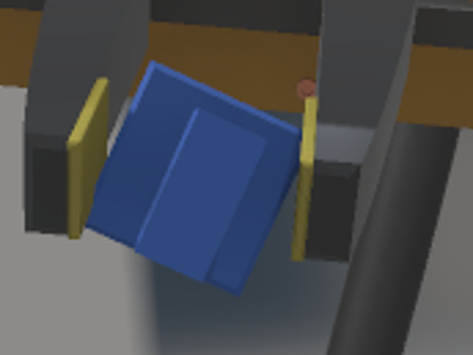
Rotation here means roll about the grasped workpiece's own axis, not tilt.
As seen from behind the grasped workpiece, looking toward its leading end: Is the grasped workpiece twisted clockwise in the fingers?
No
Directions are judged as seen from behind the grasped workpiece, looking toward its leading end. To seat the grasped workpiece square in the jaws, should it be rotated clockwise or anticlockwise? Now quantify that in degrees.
20 degrees clockwise
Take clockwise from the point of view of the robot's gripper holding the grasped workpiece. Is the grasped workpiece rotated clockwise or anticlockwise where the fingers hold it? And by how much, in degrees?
20 degrees anticlockwise
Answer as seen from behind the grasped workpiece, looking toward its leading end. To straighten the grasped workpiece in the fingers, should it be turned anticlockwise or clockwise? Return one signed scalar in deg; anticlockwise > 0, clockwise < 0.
-20
